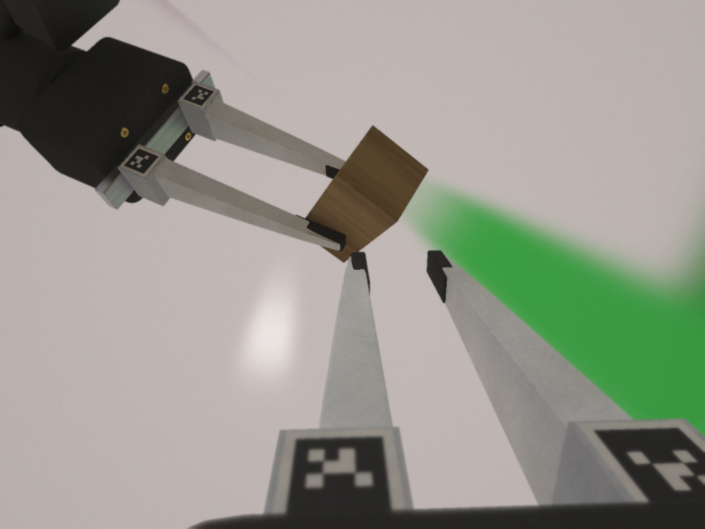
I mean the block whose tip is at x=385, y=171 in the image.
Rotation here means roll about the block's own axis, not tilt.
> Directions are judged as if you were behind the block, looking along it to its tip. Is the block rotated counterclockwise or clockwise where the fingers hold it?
counterclockwise
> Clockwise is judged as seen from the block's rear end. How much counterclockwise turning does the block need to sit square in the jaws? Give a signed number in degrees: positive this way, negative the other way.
-5
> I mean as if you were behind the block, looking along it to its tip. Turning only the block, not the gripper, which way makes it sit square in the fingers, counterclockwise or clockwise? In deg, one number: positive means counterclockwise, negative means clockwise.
-5
